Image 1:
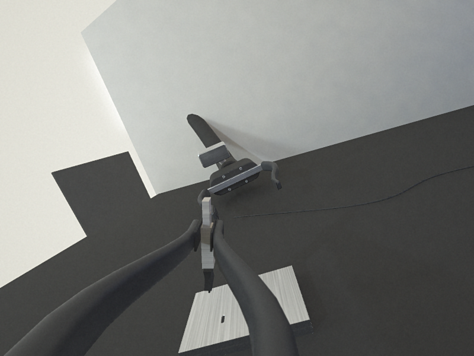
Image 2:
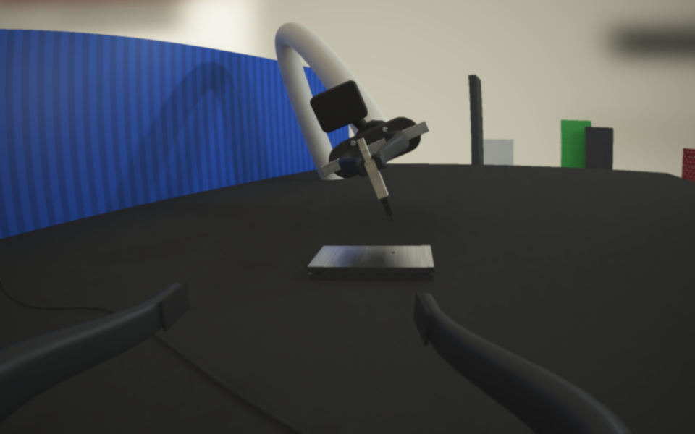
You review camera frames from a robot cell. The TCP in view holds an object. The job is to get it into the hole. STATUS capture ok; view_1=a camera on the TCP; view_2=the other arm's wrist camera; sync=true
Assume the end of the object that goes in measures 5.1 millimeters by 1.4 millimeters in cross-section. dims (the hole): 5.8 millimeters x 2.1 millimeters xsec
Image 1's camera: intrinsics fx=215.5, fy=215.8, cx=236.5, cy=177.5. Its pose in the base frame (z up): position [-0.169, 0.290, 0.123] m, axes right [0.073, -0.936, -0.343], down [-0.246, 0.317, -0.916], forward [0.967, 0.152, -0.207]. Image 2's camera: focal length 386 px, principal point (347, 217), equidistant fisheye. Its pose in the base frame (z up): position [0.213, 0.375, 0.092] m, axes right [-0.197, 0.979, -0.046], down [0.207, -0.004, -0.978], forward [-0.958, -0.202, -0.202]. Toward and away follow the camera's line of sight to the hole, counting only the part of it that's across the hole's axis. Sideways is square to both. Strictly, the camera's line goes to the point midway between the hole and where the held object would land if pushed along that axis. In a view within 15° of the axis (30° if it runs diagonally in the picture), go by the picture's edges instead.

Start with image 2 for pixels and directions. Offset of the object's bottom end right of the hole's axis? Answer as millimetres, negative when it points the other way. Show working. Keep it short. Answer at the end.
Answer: Tip at (392, 219), hole at (393, 252)
Gap along the axis ≈ 23.8 mm
Pushed straight in, it lands at (393, 252)
Its miss has a component of 0.0 px right
Scale that way ≈ 1.39 px/mm
Offset = 0.0 / 1.39 = 0.0 mm
Answer: 0.0
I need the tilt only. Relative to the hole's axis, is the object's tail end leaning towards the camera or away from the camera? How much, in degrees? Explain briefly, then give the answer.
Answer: If it were straight, the object would be seen about 78° from end-on
It's seen about 76° from end-on
Its tail end leans 78 - 76 = 2° towards the camera, so its tip points away from the camera
Answer: Towards, 2 degrees
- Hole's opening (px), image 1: (222, 319)
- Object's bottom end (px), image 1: (209, 290)
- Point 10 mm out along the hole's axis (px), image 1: (217, 307)
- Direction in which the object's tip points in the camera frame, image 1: [0.01, 0.99, 0.17]
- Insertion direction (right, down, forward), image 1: [0.34, 0.92, 0.21]
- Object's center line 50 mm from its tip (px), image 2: (366, 153)
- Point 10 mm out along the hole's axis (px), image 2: (392, 238)
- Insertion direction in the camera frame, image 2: [0.05, 0.98, 0.20]
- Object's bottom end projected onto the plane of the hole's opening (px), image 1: (222, 319)
